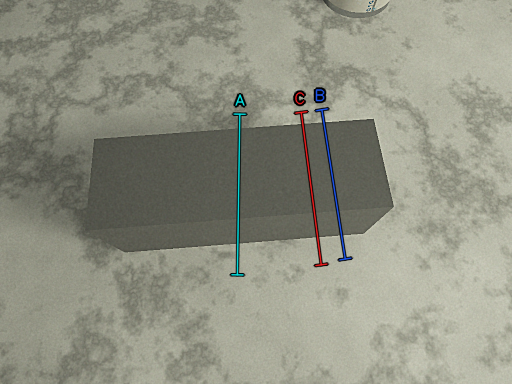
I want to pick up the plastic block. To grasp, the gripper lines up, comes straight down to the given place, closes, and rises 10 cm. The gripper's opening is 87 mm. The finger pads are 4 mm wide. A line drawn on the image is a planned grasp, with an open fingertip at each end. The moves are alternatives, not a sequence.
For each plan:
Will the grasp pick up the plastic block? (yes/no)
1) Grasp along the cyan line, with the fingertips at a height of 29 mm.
yes
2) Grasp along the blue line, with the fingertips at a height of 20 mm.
yes
